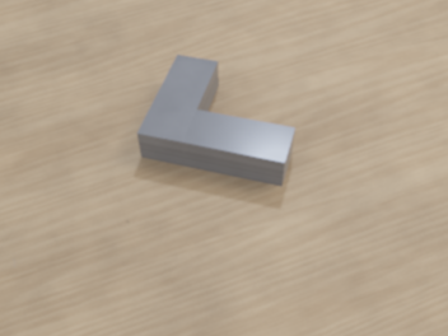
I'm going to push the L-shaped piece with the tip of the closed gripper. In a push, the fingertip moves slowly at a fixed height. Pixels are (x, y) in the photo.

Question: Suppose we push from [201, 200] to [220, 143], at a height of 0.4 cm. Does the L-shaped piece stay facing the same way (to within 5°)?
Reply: No.
